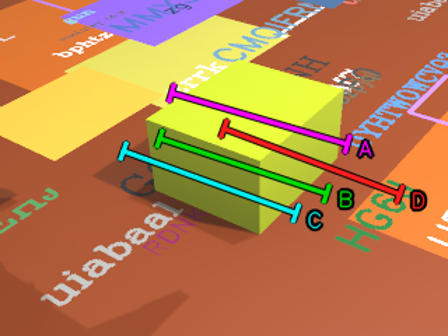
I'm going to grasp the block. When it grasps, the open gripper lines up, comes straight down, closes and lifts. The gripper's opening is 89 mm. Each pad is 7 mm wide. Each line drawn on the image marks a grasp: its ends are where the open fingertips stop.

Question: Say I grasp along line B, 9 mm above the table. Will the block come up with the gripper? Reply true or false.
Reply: true
